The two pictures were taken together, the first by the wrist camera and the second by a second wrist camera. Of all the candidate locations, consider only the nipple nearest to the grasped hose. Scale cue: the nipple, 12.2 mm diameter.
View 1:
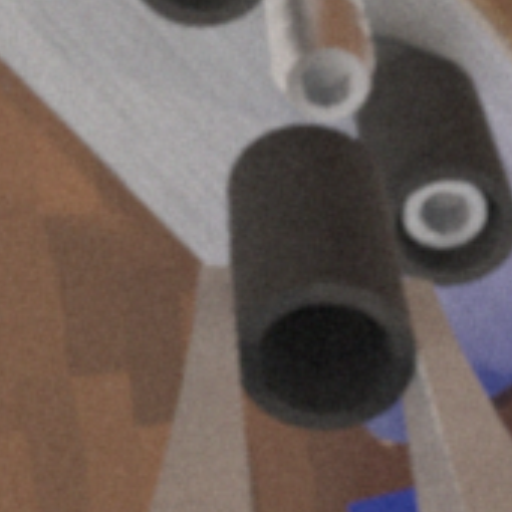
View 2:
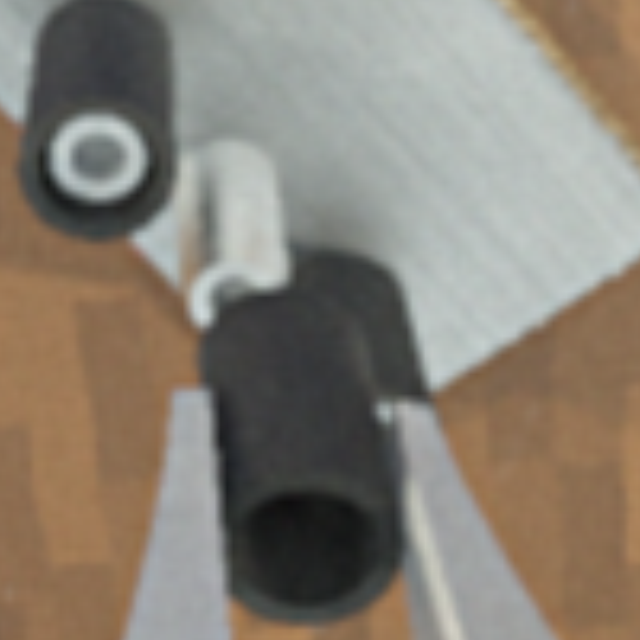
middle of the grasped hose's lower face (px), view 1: [304, 189]
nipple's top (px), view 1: [326, 84]
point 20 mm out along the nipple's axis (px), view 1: [342, 175]
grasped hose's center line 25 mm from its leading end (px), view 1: [321, 329]
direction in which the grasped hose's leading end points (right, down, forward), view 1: [0.08, -0.41, 0.91]
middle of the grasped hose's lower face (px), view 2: [280, 355]
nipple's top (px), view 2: [235, 300]
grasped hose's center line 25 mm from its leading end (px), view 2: [302, 516]
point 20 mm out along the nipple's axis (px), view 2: [244, 407]
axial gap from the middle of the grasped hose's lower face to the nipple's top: 17 mm
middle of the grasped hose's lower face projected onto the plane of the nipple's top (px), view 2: [270, 269]
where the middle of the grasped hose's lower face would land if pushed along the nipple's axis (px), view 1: [293, 113]

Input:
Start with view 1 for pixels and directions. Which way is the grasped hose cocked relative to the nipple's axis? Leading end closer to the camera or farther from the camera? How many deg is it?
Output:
0°

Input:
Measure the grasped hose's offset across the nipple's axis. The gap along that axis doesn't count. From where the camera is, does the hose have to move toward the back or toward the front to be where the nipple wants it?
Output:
front

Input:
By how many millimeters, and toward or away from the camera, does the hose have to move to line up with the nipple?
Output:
3 mm toward the camera.

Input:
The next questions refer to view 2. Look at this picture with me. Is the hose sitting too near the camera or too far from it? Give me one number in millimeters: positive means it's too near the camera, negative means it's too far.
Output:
+3 mm

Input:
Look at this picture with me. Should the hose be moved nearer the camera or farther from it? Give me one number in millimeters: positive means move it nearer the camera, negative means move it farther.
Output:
-3 mm
